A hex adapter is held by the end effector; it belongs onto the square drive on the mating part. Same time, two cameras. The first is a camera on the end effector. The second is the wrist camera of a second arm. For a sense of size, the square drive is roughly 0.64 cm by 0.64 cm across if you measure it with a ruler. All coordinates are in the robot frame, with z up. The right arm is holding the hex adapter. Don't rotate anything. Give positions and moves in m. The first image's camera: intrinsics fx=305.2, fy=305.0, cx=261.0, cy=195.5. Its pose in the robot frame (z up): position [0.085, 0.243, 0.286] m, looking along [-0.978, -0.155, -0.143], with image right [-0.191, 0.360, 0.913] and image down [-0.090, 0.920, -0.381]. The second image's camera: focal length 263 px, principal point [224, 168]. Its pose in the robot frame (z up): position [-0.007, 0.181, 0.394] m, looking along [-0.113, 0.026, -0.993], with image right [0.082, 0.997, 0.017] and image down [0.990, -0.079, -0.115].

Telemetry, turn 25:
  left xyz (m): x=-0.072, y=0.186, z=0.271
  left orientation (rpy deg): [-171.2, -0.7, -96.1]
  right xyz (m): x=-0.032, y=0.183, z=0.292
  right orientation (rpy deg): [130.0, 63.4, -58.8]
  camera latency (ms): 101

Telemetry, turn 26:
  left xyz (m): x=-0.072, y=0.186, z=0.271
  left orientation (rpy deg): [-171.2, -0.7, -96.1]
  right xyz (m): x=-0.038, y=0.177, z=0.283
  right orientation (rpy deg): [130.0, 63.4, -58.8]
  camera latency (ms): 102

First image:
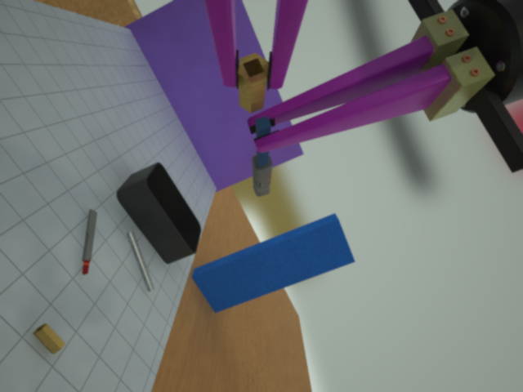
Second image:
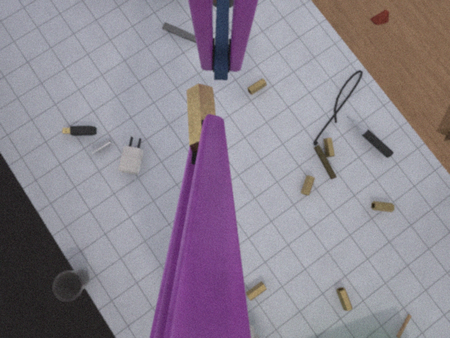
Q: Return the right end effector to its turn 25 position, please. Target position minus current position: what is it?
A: x=0.006, y=0.006, z=0.009
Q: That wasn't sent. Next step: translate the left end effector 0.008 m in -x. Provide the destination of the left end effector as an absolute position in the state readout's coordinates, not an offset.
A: x=-0.080, y=0.186, z=0.271
